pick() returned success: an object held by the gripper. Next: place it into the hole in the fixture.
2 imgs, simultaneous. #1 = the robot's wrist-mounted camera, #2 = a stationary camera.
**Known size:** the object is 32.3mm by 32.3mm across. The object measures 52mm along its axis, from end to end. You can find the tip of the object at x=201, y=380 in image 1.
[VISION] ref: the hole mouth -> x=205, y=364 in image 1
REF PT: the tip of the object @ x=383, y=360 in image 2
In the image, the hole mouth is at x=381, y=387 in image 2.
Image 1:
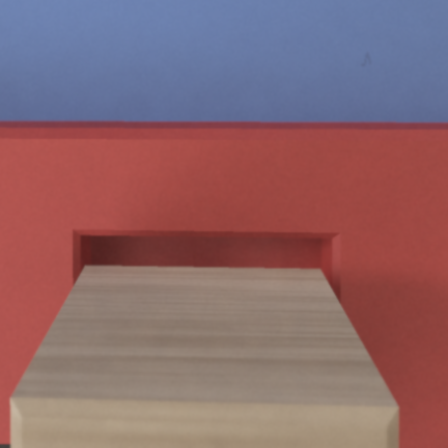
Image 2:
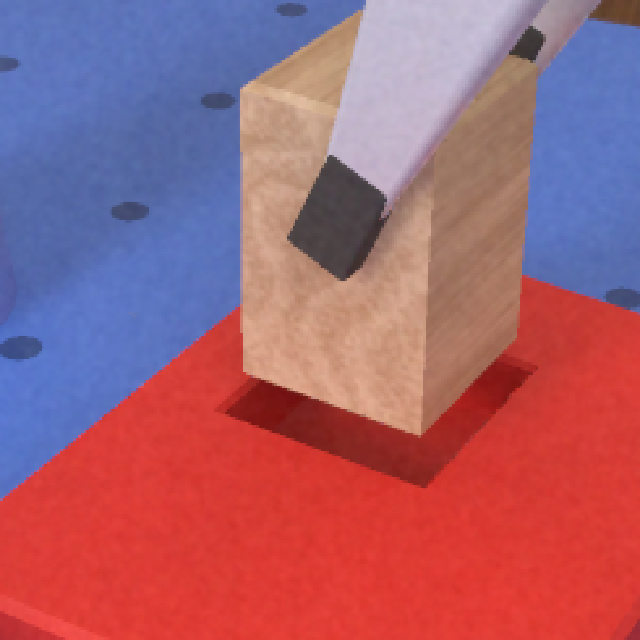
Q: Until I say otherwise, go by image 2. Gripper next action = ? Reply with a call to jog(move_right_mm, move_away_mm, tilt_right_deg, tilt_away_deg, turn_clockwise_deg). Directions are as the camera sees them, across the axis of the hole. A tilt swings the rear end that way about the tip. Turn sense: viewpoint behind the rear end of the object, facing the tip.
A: jog(-0.2, 0.6, 0, 0, 0)
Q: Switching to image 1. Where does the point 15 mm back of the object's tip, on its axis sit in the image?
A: x=201, y=423
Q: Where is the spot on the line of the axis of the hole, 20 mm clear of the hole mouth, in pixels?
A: x=204, y=417
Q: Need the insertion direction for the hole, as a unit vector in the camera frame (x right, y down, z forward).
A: [0.08, -0.02, 1.00]
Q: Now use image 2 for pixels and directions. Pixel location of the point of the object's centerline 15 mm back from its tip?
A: x=385, y=282
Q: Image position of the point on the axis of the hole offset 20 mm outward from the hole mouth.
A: x=384, y=284
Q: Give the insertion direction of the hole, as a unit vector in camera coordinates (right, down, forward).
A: [-0.10, 0.85, 0.52]
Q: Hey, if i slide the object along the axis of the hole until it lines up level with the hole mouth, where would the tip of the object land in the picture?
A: x=382, y=389
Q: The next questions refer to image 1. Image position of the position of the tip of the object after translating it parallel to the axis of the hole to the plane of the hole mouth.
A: x=202, y=366
